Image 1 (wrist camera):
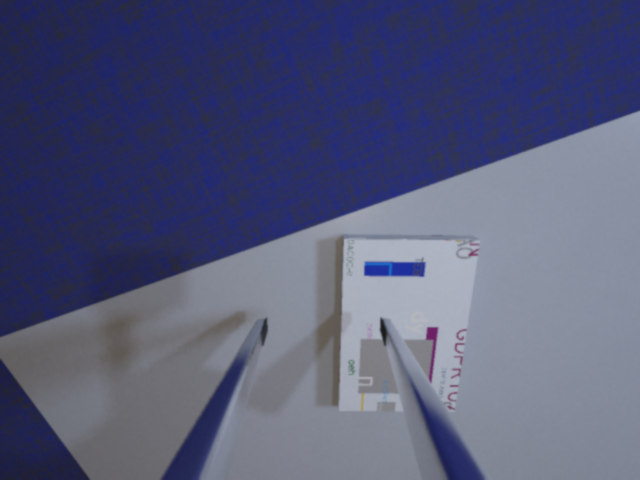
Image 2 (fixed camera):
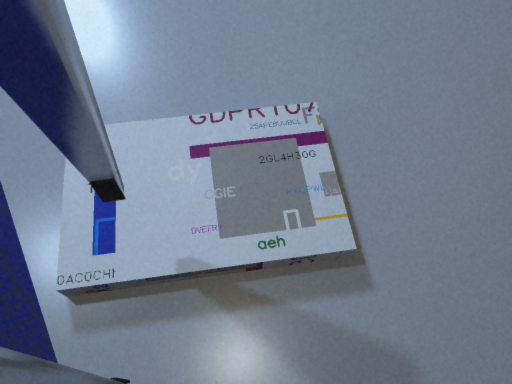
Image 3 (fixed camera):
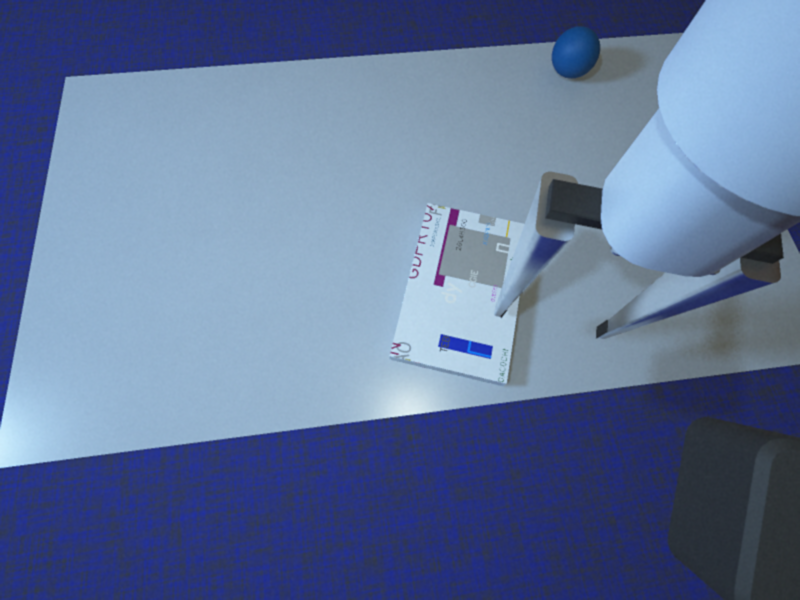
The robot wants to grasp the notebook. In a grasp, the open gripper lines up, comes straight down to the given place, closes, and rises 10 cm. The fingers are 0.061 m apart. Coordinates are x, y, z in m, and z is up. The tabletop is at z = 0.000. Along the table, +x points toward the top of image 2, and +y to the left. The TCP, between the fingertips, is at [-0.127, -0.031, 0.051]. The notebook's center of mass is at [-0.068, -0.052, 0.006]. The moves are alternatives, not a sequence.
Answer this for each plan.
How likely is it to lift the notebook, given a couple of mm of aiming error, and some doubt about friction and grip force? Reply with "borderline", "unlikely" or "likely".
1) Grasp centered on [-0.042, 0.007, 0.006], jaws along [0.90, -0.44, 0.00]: unlikely
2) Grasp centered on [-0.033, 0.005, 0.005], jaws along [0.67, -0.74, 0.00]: unlikely
